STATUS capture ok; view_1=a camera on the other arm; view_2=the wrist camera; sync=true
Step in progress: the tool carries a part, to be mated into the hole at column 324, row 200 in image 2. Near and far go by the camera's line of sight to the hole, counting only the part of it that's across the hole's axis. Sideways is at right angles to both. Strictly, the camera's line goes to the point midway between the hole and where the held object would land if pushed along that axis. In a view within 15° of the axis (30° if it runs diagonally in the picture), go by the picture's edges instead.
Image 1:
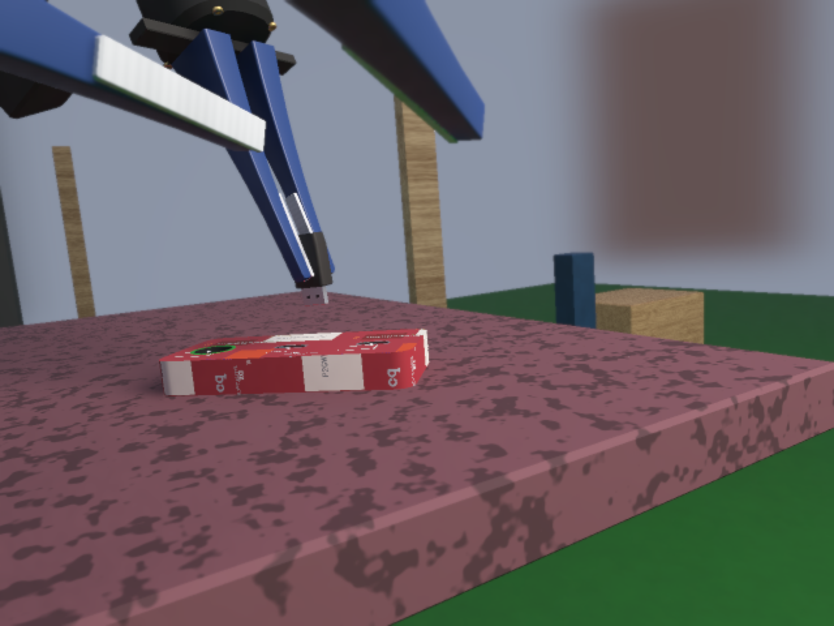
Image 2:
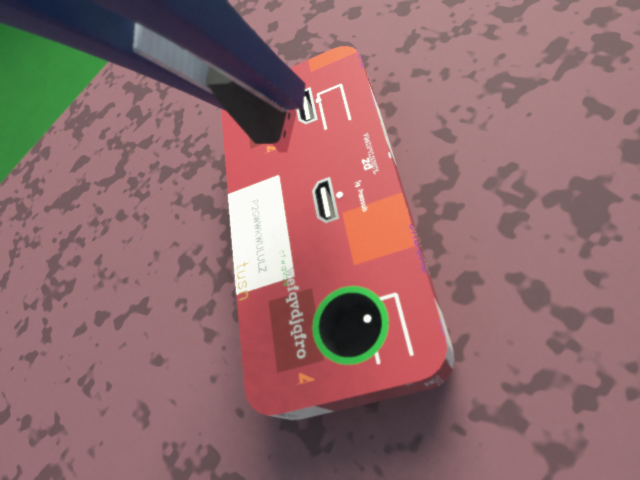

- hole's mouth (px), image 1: [291, 346]
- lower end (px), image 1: [317, 304]
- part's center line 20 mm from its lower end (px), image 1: [310, 264]
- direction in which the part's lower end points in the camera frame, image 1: [0.15, 0.98, 0.13]
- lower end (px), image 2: [285, 132]
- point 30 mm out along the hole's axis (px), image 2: [286, 148]
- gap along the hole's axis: 2.02 cm
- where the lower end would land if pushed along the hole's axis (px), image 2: [310, 167]
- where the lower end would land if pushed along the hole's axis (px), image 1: [321, 344]
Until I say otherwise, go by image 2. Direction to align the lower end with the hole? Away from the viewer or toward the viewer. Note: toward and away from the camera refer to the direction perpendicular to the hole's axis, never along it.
toward
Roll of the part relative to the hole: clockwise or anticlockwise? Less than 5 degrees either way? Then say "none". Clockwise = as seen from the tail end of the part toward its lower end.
clockwise
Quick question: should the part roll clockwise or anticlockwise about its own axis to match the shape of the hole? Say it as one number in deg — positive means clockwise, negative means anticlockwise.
-23
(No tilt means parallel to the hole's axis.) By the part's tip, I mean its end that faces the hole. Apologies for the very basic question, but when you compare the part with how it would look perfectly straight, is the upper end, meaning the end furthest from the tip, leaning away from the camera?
No
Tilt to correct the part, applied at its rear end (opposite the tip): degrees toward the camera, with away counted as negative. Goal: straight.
-4°
